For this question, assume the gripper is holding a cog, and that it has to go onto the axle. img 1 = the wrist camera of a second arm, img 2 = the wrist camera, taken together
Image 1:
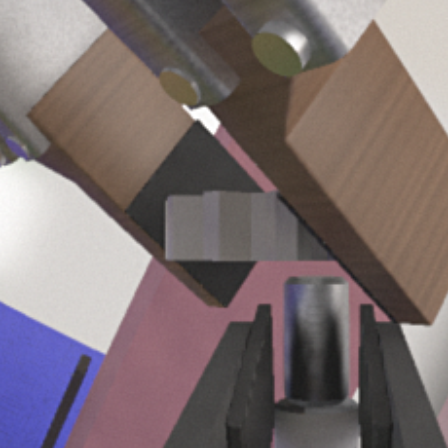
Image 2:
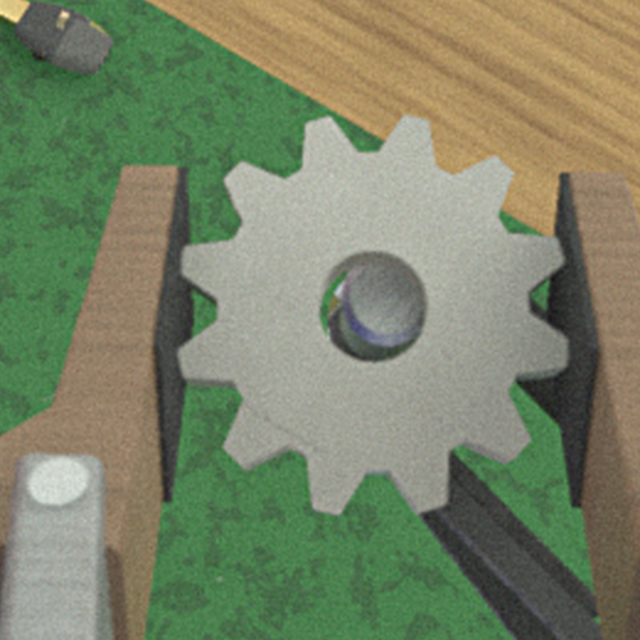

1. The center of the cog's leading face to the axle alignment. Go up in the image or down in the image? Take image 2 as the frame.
up
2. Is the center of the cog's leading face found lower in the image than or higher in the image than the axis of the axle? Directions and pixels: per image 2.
lower
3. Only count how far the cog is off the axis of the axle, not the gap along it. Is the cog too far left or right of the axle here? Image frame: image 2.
left
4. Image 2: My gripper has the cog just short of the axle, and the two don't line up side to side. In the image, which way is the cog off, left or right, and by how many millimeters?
Left, 1.8 mm
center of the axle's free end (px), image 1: [316, 276]
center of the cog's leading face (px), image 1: [295, 260]
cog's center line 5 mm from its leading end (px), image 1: [295, 226]
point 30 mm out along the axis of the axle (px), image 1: [316, 77]
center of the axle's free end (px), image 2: [387, 296]
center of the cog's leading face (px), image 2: [371, 317]
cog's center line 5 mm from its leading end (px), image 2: [372, 310]
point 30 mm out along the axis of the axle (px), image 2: [398, 247]
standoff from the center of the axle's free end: 2.4 mm
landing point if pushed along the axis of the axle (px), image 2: [370, 320]
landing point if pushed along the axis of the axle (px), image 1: [295, 276]
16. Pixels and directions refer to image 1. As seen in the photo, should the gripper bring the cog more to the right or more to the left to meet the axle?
It should bring it more to the right.
